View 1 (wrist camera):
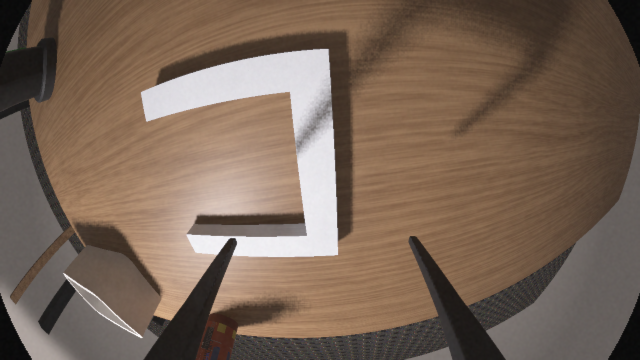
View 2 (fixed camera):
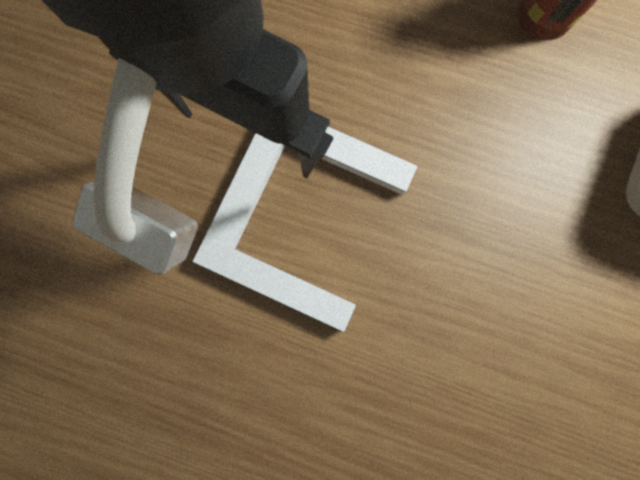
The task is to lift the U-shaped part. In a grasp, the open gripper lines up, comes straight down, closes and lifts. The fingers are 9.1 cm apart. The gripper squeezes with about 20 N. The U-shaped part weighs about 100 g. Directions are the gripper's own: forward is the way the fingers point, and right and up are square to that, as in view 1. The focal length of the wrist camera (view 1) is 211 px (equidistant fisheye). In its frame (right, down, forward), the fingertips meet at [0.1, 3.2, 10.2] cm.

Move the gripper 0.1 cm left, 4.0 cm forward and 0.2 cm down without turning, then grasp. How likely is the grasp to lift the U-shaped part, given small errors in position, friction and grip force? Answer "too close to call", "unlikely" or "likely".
too close to call
